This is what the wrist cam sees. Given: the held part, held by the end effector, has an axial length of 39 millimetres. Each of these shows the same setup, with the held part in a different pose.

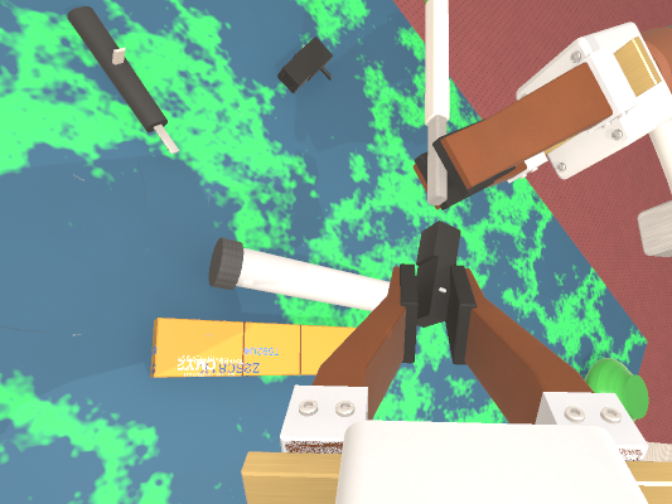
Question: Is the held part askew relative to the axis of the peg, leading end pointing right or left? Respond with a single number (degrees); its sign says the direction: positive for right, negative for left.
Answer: 8

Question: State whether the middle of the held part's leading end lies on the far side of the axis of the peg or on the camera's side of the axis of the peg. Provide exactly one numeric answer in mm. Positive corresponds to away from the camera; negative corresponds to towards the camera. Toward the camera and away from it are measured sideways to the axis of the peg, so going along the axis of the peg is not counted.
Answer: 7

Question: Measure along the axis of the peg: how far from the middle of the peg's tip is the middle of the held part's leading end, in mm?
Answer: 10 mm

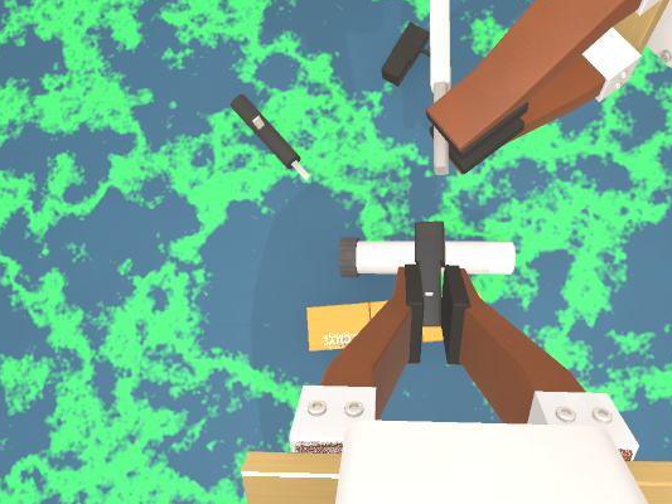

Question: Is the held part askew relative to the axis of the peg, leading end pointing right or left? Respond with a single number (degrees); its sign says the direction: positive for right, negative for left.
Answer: 0

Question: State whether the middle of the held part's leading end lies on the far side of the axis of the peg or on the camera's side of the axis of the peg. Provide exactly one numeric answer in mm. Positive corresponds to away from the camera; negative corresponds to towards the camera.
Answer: 0

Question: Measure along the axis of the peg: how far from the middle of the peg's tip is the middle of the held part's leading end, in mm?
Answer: 23 mm

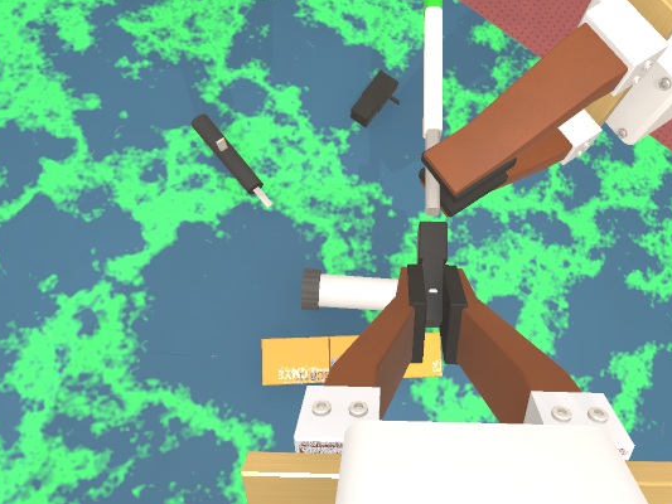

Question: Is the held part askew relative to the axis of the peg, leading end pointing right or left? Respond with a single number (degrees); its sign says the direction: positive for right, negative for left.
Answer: 1

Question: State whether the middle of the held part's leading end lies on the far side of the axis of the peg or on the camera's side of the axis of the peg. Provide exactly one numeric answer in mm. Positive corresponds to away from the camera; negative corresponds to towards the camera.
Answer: -5

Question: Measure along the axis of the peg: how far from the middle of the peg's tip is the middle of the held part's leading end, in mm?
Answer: 9 mm
